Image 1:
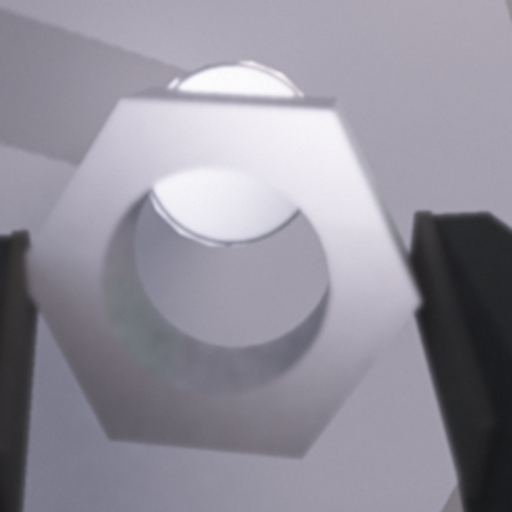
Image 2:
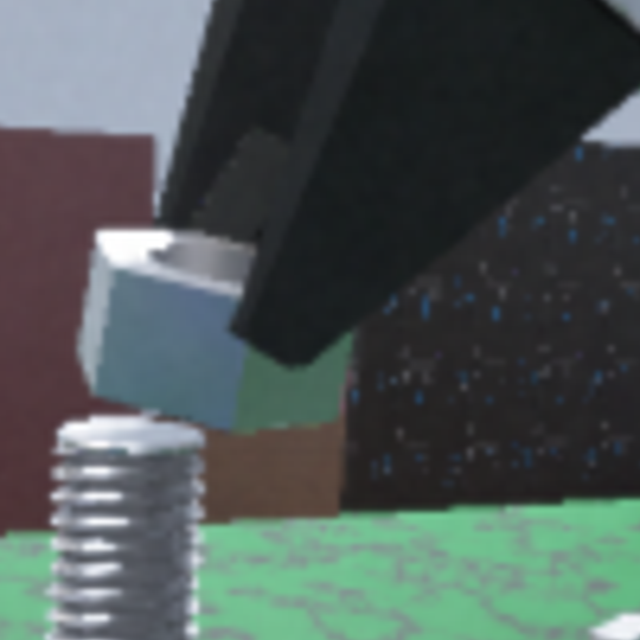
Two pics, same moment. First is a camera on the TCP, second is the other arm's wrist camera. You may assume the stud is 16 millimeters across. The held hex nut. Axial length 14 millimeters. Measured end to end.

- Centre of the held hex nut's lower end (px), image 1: (233, 249)
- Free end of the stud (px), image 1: (232, 155)
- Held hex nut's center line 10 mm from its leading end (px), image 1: (220, 275)
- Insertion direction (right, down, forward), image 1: [-0.01, -0.23, 0.97]
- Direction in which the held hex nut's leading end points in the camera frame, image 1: [0.15, -0.31, 0.94]
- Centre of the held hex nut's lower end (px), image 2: (204, 388)
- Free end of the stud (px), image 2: (132, 431)
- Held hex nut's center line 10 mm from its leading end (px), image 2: (221, 298)
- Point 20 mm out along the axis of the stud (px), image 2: (141, 242)
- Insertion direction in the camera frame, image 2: [-0.06, 0.99, 0.11]
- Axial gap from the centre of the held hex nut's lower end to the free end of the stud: 5 mm
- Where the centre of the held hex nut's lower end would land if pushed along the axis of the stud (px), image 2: (202, 431)
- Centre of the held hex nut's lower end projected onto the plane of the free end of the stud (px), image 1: (230, 244)
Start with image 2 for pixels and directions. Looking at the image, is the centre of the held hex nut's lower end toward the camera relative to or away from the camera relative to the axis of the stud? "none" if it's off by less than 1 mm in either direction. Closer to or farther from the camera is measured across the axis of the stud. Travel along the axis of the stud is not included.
Away
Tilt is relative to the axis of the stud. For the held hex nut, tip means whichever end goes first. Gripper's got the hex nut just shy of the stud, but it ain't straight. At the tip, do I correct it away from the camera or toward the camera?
Toward
